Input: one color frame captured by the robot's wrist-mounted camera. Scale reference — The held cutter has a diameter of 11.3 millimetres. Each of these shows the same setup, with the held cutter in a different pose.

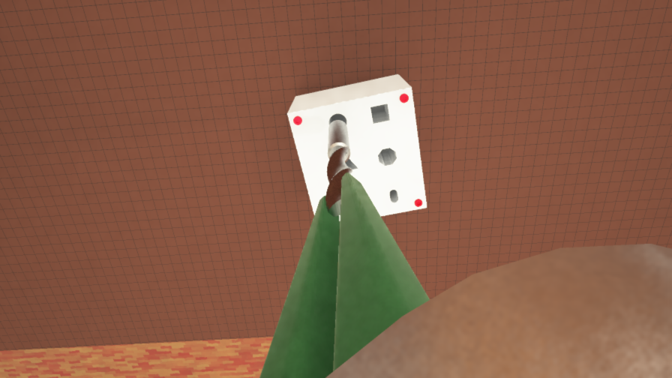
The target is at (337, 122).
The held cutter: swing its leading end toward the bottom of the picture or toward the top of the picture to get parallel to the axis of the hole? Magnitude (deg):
0°
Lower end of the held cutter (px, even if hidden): (337, 128)
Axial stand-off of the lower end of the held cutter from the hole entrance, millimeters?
Hard to tell when looking along the axis: roughly 0 to 18 mm. A look from the side would settle it.

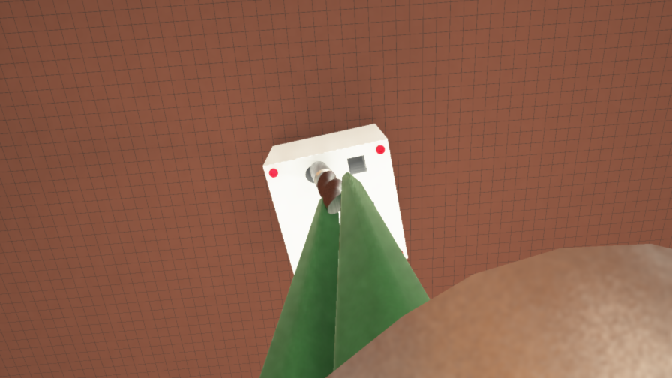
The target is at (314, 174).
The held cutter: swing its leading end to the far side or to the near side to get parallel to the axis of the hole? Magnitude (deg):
Near side, 10°
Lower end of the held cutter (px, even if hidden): (318, 170)
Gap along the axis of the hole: 2 mm

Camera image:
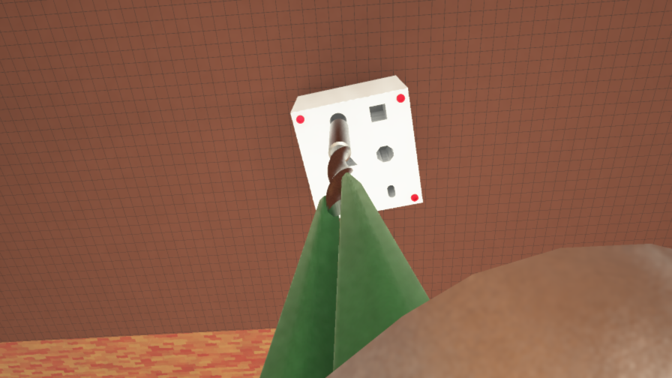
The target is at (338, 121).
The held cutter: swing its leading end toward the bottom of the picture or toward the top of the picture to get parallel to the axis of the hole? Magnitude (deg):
0°
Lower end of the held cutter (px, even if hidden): (339, 127)
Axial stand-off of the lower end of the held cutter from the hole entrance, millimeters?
Hard to tell when looking along the axis: roughly 6 to 33 mm. A look from the side would settle it.

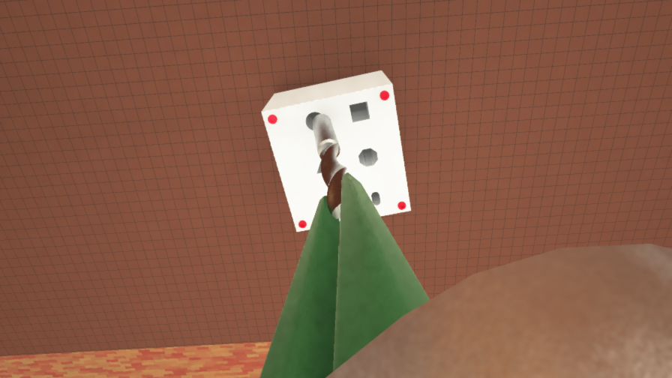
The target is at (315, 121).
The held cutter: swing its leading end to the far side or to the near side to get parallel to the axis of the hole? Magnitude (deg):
Far side, 1°
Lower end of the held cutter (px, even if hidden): (321, 122)
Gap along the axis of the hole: 2 mm

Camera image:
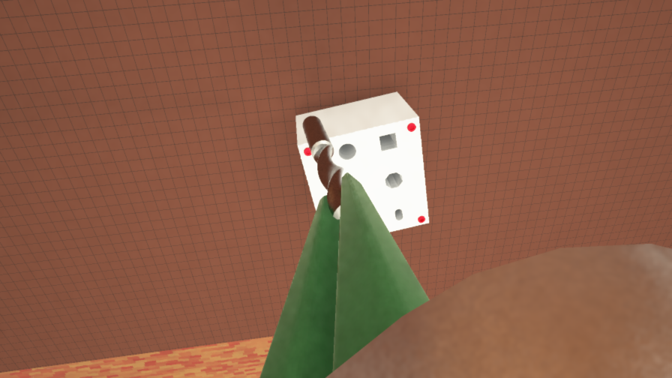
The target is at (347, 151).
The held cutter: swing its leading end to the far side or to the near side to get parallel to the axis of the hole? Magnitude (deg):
Near side, 3°
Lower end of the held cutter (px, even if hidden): (311, 124)
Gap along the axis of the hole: 8 mm

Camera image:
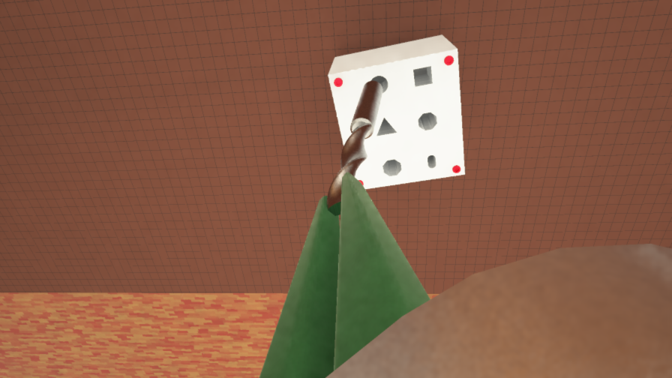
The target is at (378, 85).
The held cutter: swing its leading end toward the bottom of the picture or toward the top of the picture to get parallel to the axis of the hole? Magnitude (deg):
Down, 8°
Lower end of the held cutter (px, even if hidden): (373, 89)
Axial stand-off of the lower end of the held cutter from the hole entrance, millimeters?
Hard to tell when looking along the axis: roughly 3 to 29 mm. A look from the side would settle it.

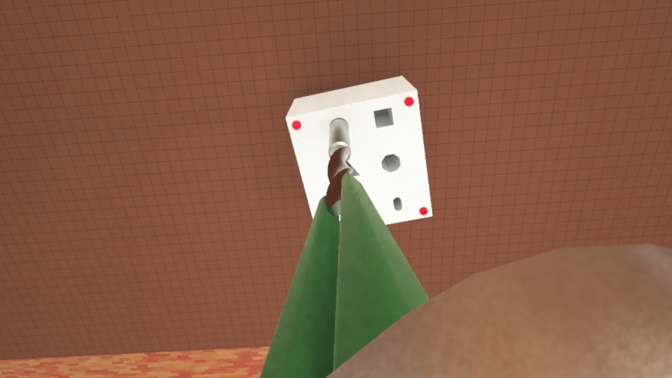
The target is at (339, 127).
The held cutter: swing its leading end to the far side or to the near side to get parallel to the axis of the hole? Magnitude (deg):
0°
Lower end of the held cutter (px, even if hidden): (339, 127)
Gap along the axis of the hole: 1 mm
